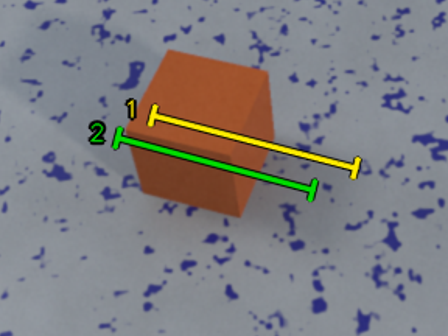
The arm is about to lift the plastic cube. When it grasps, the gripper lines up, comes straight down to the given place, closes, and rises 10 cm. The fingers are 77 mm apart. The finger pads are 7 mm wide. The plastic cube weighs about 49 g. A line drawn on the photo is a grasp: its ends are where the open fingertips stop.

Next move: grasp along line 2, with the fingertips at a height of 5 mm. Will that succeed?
Yes
